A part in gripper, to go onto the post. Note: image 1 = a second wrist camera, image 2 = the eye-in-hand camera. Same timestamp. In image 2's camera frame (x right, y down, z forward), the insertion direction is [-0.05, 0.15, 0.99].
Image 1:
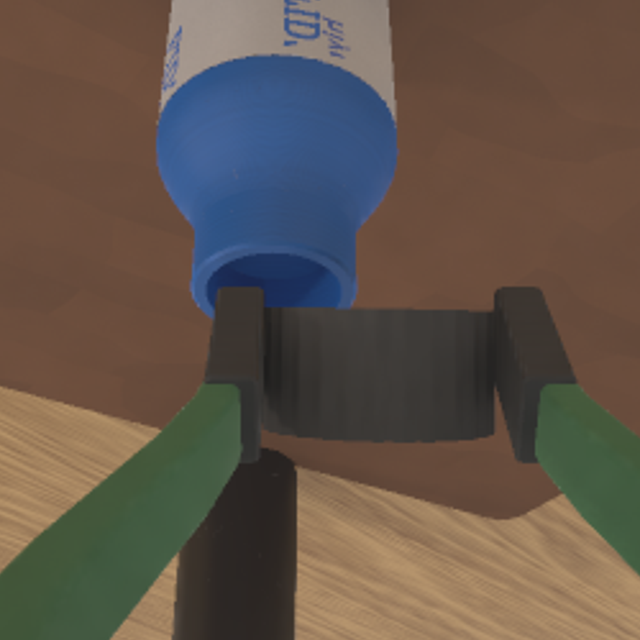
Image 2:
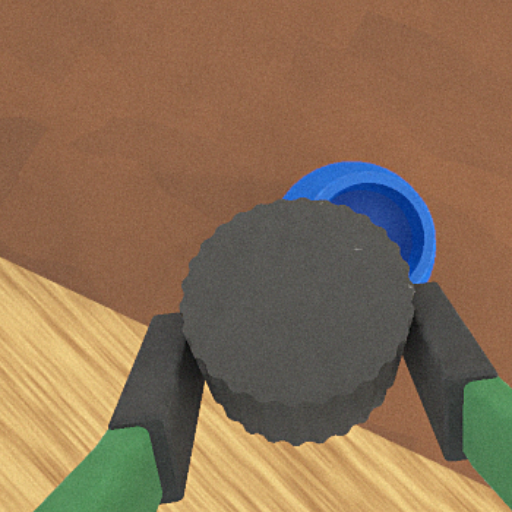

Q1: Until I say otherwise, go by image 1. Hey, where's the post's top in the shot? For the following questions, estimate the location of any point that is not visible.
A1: x=273, y=293
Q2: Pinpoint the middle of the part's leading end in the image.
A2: x=378, y=309
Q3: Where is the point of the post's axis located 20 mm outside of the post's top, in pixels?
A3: x=271, y=390
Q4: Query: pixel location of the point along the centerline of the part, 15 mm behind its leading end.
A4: x=377, y=404
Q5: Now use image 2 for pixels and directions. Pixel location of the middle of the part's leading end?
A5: x=301, y=338
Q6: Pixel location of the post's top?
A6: x=369, y=237
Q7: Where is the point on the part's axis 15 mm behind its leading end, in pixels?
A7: x=298, y=298
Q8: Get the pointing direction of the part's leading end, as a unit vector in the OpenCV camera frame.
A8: [0.00, 0.66, 0.75]
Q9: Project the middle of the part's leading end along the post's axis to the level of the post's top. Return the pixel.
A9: x=300, y=328
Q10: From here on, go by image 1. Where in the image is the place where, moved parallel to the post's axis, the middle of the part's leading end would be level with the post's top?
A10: x=375, y=233
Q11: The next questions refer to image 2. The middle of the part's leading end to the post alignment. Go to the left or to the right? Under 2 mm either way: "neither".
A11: right
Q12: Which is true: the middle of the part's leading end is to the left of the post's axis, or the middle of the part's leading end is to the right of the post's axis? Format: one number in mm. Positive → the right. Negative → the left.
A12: -15
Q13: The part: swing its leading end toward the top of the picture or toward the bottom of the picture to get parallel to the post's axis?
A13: up
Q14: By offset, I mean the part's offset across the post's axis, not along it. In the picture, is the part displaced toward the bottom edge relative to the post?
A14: Yes
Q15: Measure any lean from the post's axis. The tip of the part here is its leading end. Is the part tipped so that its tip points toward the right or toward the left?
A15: Its tip points toward the right.
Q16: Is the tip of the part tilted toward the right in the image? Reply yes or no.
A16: yes
